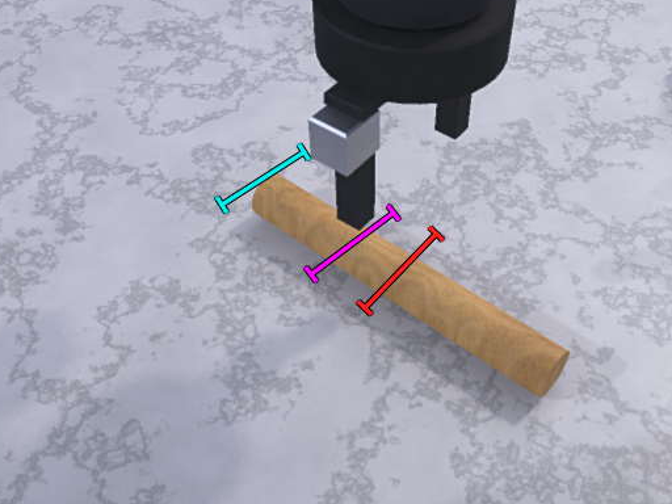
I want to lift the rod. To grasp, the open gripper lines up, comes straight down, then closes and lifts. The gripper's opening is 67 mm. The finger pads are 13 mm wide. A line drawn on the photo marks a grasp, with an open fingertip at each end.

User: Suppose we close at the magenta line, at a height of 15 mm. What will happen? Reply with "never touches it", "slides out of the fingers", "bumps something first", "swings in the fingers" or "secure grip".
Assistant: secure grip
